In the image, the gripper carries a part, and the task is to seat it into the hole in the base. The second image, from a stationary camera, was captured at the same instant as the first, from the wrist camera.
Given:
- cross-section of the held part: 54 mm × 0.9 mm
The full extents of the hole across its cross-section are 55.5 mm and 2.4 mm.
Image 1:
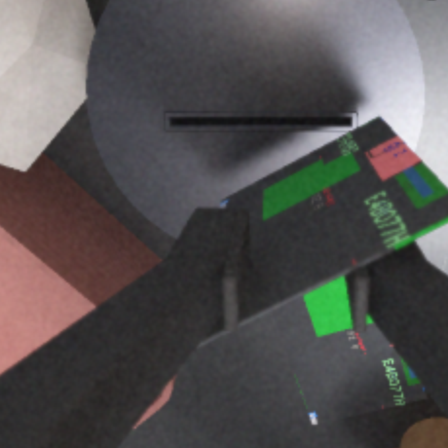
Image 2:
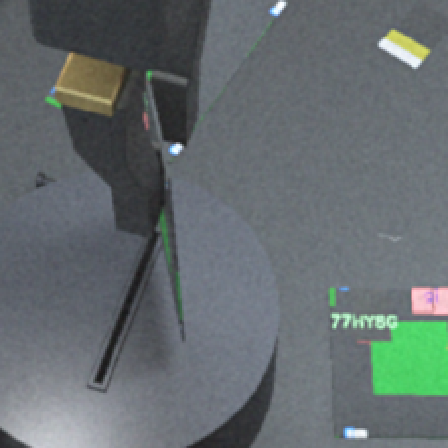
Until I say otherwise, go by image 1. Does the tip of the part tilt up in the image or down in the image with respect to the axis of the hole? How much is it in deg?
Down, 3°
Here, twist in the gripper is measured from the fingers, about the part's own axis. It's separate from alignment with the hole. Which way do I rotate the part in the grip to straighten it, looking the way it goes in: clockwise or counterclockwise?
clockwise
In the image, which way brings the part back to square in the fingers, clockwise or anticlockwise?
clockwise
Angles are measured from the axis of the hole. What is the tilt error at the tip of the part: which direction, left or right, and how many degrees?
Left, 2°
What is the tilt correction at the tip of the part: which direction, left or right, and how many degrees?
Right, 2°
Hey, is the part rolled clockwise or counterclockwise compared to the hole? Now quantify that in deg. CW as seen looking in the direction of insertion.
Counterclockwise, 28°
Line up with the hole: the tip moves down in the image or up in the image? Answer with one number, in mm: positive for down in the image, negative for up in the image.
-9.5
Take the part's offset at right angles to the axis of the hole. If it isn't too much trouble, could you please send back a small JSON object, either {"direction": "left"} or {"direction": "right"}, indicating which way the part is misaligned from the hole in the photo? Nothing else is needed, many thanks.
{"direction": "right"}
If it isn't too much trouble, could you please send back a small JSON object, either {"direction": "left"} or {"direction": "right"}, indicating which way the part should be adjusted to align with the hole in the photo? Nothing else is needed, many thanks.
{"direction": "left"}
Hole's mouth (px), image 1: (260, 122)
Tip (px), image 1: (299, 159)
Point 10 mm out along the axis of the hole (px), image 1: (259, 130)
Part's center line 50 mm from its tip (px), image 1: (309, 214)
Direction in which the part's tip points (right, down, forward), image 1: [-0.03, -0.36, 0.93]
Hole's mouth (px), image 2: (127, 304)
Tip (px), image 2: (168, 268)
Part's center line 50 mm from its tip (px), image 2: (159, 174)
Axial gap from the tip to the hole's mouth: 8.0 mm
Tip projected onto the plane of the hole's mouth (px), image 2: (168, 280)
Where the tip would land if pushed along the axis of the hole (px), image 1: (299, 152)
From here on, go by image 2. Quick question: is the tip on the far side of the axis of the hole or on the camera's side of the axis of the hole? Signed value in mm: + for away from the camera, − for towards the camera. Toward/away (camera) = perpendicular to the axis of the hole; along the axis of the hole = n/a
+7.4
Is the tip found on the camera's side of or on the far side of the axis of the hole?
Far side
